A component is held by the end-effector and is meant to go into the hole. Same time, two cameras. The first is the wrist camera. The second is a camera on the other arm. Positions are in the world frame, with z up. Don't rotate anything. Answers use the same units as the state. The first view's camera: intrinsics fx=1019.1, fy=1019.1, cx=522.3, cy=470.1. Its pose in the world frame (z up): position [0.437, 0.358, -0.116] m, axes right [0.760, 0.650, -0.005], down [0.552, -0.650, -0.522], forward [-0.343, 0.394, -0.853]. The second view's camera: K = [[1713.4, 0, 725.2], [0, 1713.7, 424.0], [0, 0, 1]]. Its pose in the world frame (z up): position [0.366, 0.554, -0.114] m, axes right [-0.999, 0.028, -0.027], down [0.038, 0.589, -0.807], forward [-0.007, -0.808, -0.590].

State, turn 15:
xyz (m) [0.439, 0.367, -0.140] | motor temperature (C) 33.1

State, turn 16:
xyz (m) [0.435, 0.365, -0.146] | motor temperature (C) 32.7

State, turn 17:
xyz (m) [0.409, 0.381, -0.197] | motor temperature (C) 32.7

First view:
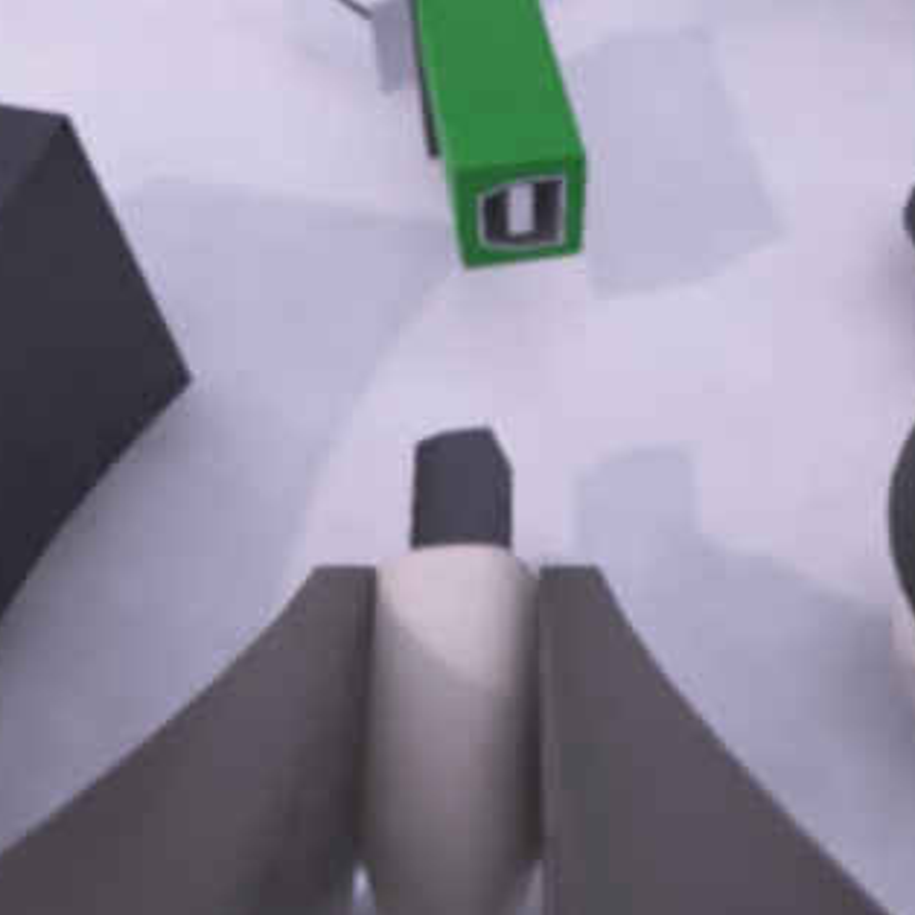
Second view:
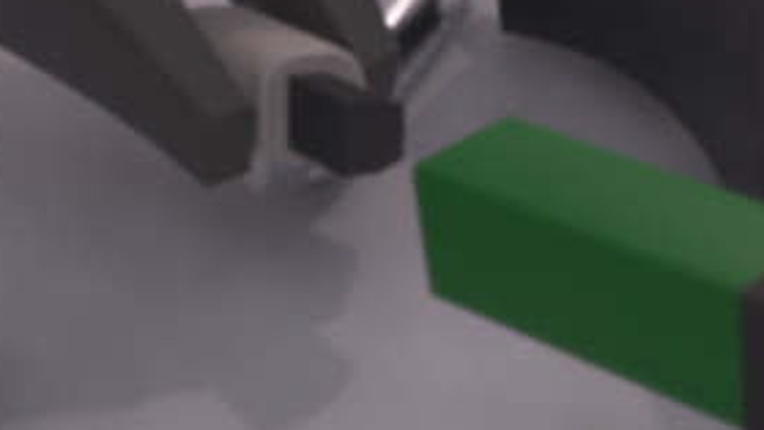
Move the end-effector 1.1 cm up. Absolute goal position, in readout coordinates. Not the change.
[0.409, 0.381, -0.186]

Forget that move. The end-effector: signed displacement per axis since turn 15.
[-0.030, 0.014, -0.057]

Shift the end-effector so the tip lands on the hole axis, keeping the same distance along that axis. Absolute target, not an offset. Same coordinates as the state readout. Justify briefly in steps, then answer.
Now at [0.409, 0.381, -0.197]
Move by [0.006, 0.007, 0.004]
x: 0.409 + 0.006 = 0.415
y: 0.381 + 0.007 = 0.388
z: -0.197 + 0.004 = -0.193
So: [0.415, 0.388, -0.193]
